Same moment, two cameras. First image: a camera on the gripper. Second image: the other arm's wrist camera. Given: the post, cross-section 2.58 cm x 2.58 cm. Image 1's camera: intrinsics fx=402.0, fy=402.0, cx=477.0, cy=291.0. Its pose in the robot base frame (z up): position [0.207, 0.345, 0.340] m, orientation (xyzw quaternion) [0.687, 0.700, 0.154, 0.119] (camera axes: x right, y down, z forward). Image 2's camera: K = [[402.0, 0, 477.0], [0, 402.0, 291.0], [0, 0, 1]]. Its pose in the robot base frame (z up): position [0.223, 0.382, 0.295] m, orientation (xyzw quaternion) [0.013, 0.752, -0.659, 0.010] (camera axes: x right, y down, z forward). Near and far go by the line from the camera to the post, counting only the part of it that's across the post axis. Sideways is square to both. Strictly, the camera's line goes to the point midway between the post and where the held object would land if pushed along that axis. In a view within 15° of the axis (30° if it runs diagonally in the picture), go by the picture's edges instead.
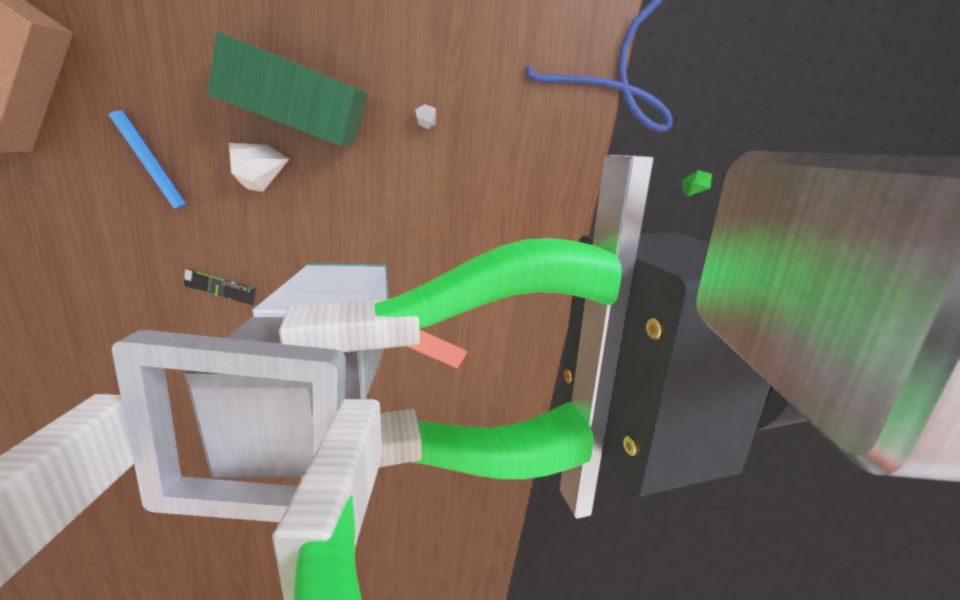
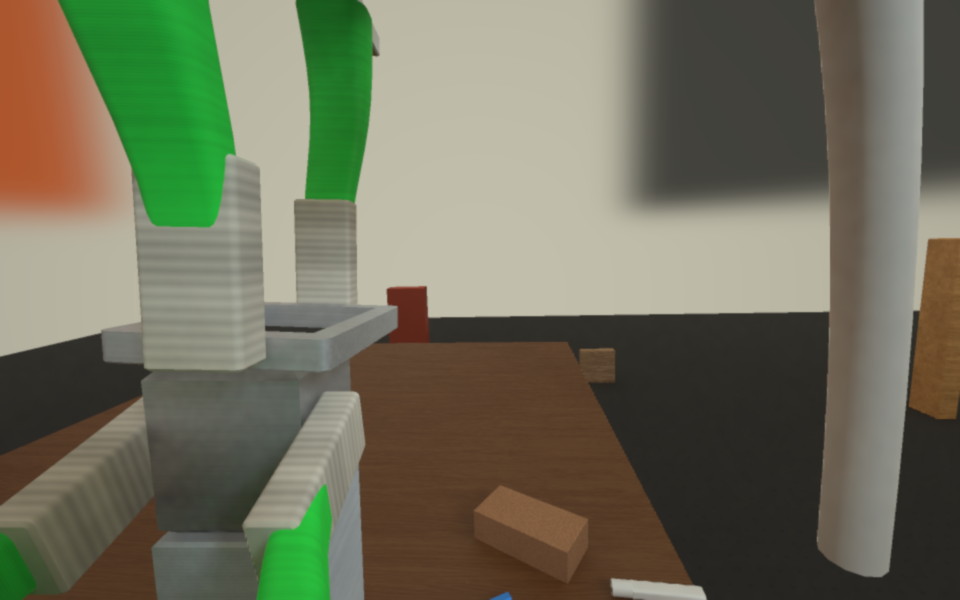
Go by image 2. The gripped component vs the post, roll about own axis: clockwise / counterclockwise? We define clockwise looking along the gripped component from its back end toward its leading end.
Clockwise
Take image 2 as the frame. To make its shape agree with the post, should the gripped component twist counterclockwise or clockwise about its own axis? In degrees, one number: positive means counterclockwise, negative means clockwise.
+5.2
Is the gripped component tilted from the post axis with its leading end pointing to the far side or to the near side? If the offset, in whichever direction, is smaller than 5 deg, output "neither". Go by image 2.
neither
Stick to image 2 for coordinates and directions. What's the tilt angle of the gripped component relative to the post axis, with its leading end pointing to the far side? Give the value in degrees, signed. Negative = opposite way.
-1.2
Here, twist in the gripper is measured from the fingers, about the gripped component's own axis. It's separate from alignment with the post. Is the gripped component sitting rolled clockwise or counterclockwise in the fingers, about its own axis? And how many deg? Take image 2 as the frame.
Clockwise, 5.2 deg
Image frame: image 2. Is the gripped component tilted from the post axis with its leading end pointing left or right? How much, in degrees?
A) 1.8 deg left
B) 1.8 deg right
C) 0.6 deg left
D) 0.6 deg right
A
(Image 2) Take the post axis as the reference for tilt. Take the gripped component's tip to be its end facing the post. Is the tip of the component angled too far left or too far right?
Too far left
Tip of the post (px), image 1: (259, 434)
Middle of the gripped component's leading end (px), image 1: (248, 424)
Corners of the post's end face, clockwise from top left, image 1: (190, 388), (308, 388), (320, 476), (213, 477)
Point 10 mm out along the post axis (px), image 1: (232, 473)
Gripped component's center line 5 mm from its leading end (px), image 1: (234, 442)
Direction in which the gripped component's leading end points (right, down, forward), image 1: [-0.01, -0.33, 0.94]
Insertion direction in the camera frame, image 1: [-0.05, -0.35, 0.94]
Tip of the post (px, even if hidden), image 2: (260, 347)
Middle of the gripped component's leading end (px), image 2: (280, 341)
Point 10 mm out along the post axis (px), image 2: (257, 297)
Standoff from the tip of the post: 1.1 mm
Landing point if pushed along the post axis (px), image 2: (280, 346)
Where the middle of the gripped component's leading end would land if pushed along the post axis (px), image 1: (251, 421)
